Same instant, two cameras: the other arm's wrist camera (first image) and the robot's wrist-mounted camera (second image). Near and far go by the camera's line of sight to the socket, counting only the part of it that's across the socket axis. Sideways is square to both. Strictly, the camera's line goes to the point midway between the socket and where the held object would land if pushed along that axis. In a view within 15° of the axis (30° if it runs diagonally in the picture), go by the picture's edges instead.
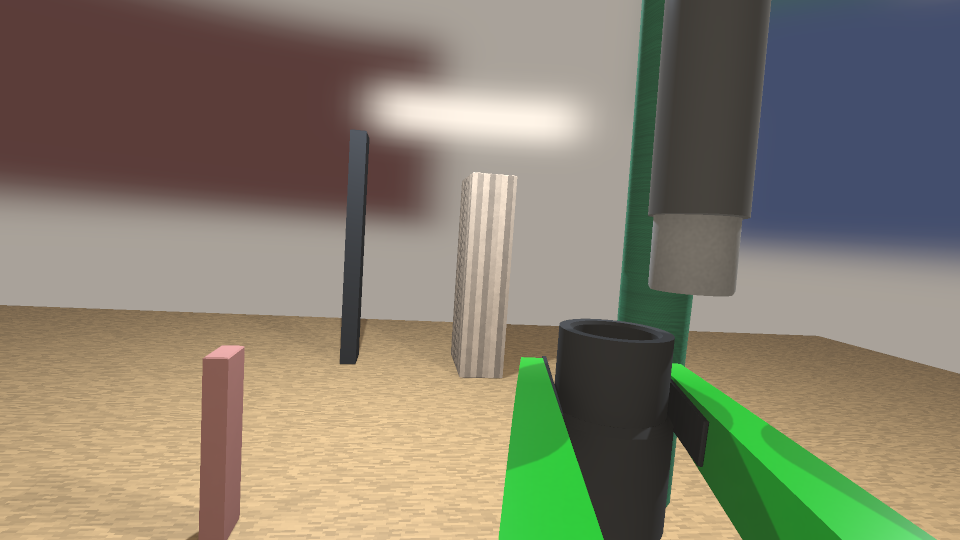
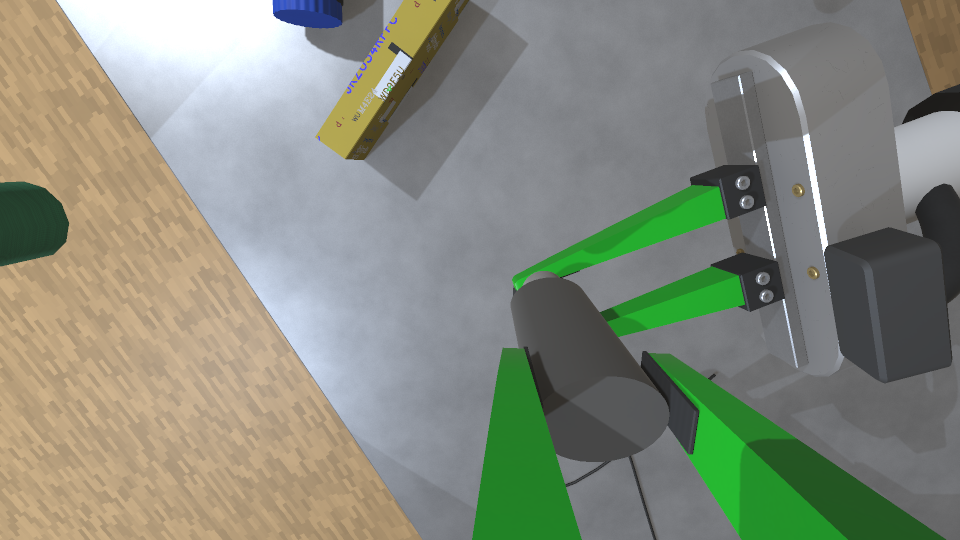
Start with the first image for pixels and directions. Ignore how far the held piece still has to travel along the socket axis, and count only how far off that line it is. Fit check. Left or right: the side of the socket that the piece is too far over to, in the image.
Right
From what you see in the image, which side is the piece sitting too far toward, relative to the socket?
The right
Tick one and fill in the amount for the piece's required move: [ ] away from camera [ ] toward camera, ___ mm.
Toward camera, 5.0 mm
